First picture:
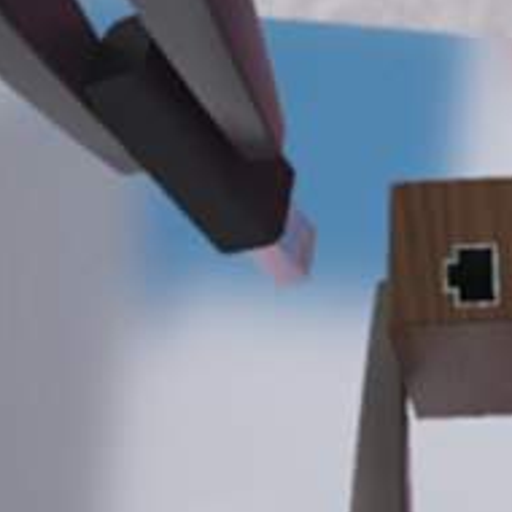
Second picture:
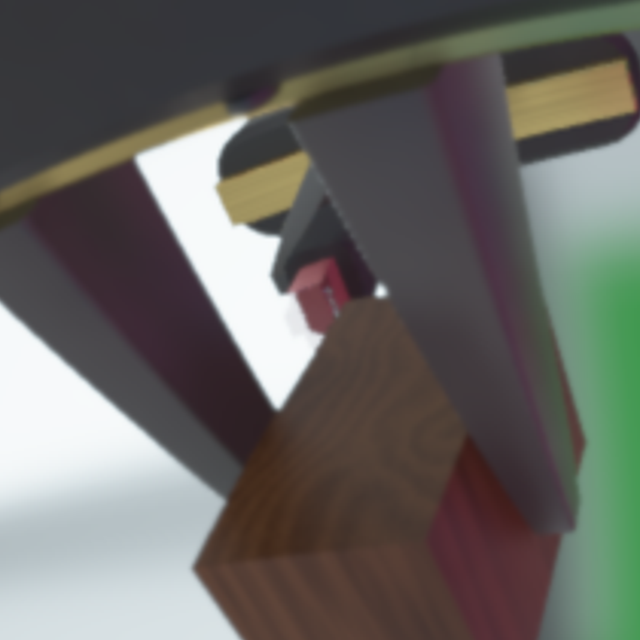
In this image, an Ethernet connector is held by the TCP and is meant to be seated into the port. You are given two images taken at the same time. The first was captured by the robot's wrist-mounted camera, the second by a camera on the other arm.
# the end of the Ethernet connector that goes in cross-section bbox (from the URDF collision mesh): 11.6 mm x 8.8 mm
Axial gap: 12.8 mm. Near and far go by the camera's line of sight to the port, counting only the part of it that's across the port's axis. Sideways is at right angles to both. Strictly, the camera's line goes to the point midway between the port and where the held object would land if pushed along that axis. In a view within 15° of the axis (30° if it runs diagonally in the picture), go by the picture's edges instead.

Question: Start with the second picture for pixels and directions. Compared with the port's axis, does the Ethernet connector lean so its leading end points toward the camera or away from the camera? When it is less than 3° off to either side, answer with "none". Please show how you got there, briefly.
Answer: Leading end at (314, 317)
30 mm back along its center line: (338, 264)
If it were straight, that would be at (370, 237)
The difference has a component of 35.2 px away from the camera
At about 4.08 px/mm, that's 35.2 / 4.08 = 8.6 mm
Its back end leans asin(8.6 / 30) = 17° that way, so its leading end points toward the camera
So: toward
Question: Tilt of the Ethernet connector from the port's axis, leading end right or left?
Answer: right
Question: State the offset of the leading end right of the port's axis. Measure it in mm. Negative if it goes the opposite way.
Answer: -24.2
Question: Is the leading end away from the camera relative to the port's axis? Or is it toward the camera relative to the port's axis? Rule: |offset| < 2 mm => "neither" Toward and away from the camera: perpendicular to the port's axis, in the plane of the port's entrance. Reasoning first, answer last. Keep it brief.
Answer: The second picture: leading end at (314, 317), port at (467, 334)
The first picture: leading end at (297, 259), port at (475, 274)
Let g be the gap along the axis, d the offset away from the second picture's camera, and s the offset to the right in the second picture
s ≈ -24.2 mm
In the second picture it looks -7.9 mm out along the axis: 0.6 g - 0.8 d - 0.1 s = -7.9
In the first picture it looks 5.8 mm out along the axis: 0.46 g + 0.65 d + 0.61 s = 5.8
Solving: g = 12.9 mm, d = 22.5 mm
So: away
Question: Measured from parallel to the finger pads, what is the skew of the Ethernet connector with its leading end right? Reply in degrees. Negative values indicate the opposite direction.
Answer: +10
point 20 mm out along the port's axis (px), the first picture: (471, 223)
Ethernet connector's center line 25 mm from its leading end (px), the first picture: (229, 177)
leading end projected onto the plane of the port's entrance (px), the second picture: (287, 358)
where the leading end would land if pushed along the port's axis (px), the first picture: (311, 289)
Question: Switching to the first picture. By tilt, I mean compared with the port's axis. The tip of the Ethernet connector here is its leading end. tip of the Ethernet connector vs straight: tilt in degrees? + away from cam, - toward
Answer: -11°
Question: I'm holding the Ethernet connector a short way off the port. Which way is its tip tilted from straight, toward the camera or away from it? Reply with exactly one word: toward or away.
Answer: toward
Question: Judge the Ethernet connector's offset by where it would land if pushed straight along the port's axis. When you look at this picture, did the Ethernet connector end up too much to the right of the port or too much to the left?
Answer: left
